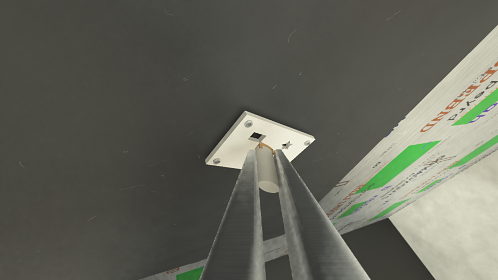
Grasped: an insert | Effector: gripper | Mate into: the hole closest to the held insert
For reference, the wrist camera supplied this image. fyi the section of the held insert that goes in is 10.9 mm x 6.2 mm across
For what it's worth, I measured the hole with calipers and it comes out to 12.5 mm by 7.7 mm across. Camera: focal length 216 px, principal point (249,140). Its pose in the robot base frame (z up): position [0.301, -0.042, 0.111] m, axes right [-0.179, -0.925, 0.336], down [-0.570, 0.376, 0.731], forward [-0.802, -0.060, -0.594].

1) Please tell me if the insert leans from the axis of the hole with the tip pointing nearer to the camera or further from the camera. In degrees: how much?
further, 22 degrees
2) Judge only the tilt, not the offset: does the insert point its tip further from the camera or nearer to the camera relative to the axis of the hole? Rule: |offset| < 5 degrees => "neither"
further
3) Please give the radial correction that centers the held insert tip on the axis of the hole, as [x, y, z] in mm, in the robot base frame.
[0.4, 1.5, 0.0]
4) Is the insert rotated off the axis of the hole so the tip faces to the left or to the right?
right
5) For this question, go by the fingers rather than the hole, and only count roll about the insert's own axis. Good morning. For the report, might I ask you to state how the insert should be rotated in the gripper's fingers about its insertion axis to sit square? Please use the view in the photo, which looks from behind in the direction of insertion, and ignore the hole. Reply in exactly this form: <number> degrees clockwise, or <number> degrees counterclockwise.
32 degrees counterclockwise
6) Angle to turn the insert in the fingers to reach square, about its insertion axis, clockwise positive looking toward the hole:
-32°
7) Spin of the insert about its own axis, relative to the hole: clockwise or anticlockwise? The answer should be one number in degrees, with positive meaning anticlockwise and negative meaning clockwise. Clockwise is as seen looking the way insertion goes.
3
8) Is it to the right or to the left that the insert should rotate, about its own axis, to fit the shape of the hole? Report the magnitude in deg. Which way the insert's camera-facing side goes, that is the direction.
right, 3 degrees
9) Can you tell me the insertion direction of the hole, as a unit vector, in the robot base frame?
[0.00, 0.00, -1.00]
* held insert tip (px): (263,145)
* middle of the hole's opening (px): (257,137)
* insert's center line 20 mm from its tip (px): (266,164)
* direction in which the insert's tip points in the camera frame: [-0.02, -0.56, 0.83]
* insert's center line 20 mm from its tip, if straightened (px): (275,169)
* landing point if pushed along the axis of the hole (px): (259,137)
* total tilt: 25 degrees
